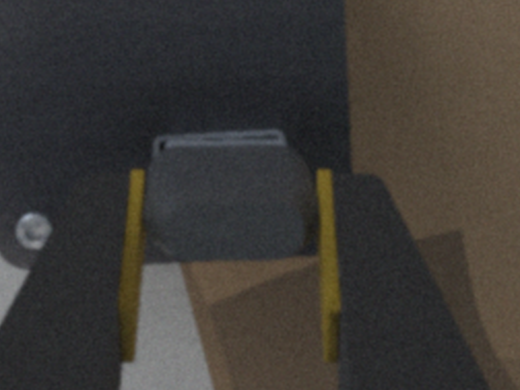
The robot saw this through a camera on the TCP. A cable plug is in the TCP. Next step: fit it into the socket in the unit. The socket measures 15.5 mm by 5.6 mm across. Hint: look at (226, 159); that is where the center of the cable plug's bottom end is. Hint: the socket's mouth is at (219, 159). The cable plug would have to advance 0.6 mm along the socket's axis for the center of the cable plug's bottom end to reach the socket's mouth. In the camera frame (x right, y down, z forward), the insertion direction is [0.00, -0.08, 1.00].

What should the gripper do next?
Tilt the cable plug's tail end 2° left and 3° away from the camera, pivoting on its tip. Turn it 3° counterclockwise, as seen from its tail end. Move the cable plug 0.8 mm left. Then guide it straight in.
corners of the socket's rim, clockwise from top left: (158, 140), (279, 134), (281, 177), (160, 183)
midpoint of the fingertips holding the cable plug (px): (231, 194)
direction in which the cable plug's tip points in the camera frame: [-0.04, -0.04, 1.00]
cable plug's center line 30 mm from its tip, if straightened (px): (221, 241)
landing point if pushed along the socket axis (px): (226, 158)
